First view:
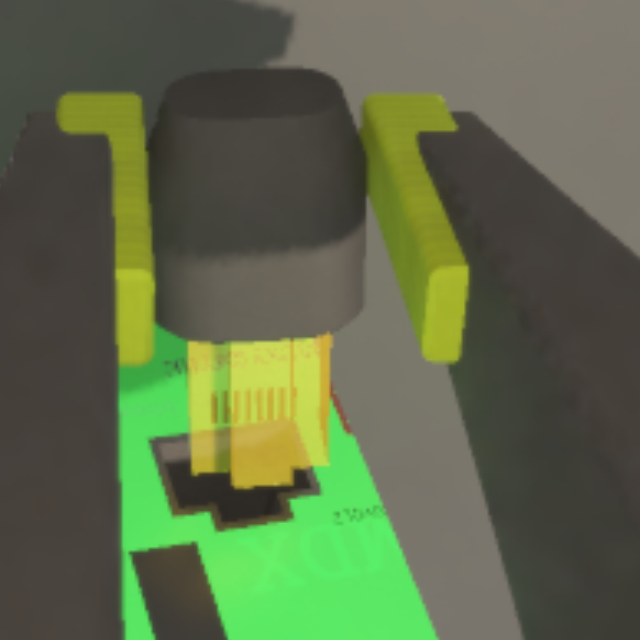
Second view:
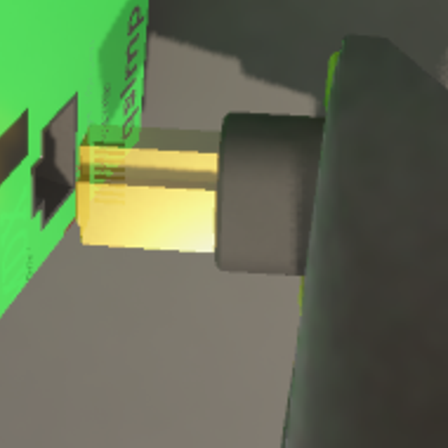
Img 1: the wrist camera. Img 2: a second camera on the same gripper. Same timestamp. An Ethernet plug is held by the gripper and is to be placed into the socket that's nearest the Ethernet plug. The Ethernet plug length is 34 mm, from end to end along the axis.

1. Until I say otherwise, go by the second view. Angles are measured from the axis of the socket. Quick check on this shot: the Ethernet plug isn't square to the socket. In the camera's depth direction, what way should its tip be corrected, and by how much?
Away from the camera, 9.7°
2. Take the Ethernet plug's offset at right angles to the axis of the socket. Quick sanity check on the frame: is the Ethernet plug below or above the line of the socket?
Below
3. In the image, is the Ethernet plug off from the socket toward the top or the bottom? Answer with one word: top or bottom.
bottom
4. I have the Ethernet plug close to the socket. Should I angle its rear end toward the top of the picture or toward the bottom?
Bottom
